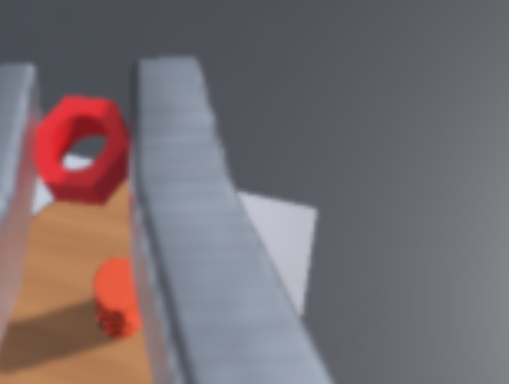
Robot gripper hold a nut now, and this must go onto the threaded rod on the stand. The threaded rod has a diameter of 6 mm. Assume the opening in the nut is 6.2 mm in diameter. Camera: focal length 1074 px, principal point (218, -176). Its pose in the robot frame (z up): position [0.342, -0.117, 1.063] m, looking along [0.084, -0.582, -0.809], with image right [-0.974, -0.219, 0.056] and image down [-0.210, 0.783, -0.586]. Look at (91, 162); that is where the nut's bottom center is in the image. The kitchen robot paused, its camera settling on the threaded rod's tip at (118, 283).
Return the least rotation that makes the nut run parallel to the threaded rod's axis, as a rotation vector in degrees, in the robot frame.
[-4, -15, 0]

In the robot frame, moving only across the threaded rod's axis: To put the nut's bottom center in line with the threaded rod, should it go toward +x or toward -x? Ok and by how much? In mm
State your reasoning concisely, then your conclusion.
Move to the right ≈ 3.1 mm, along [-0.98, -0.22, 0.00]
Move toward the bottom of the picture ≈ 8.7 mm, along [-0.22, 0.98, 0.00]
x: 3.1 × -0.98 + 8.7 × -0.22 = -5.0 mm
So: 5.0 mm -x

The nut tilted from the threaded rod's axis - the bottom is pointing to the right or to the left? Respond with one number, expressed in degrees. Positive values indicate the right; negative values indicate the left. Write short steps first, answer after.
Bottom at (91, 162)
10 mm back along its center line: (65, 118)
If it were straight, that would be at (87, 129)
The difference has a component of 23.4 px to the left
At about 9.88 px/mm, that's 23.4 / 9.88 = 2.4 mm
Its upper end leans asin(2.4 / 10) = 14° that way, so its bottom points to the right
So: +14

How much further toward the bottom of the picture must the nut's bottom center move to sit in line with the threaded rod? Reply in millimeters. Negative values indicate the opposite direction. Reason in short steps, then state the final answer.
Bottom at (91, 162), threaded rod at (118, 283)
Gap along the axis ≈ 15.9 mm
Pushed straight on, it lands at (96, 205)
Its miss has a component of 76.9 px toward the top of the picture
Scale that way ≈ 8.8 px/mm
Offset = 76.9 / 8.8 = 8.7 mm
So: +8.7

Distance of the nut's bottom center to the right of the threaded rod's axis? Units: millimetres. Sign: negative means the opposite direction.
-3.1

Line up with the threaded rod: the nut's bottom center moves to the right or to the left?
Right

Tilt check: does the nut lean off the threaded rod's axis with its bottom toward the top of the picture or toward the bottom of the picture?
Down

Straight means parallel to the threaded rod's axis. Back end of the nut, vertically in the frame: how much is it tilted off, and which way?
7°, up
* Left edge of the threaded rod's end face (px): (93, 282)
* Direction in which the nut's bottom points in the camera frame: [0.18, 0.67, 0.72]
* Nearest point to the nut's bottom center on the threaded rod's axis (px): (115, 246)
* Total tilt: 16°
